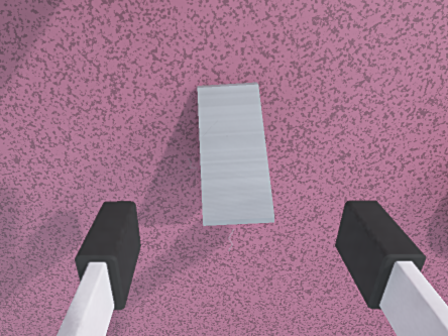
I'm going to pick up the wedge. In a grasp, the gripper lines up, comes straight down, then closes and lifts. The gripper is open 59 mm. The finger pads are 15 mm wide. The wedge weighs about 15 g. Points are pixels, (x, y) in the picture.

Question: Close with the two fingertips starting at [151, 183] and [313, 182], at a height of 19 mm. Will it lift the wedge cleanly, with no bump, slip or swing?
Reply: Yes
